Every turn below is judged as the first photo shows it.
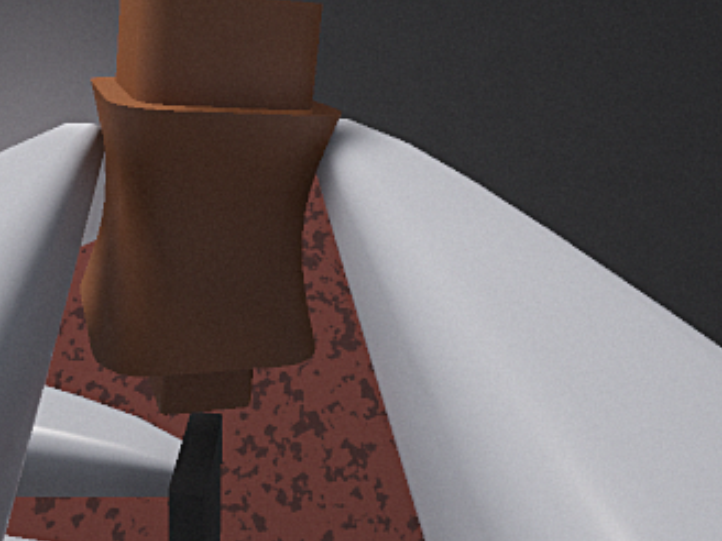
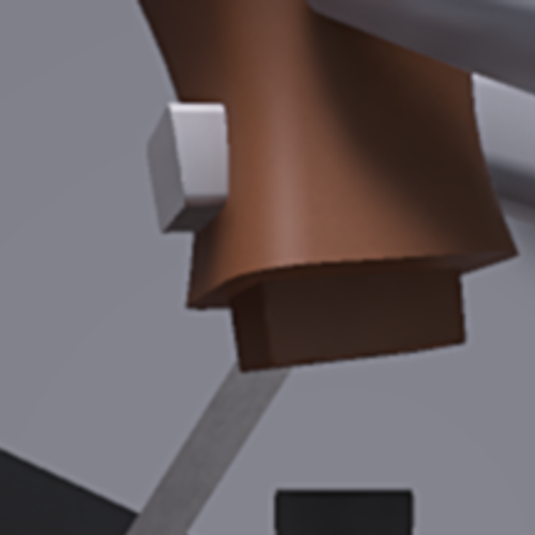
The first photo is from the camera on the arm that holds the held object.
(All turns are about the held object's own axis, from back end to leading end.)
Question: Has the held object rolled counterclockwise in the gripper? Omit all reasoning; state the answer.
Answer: yes
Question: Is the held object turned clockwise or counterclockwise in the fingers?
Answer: counterclockwise
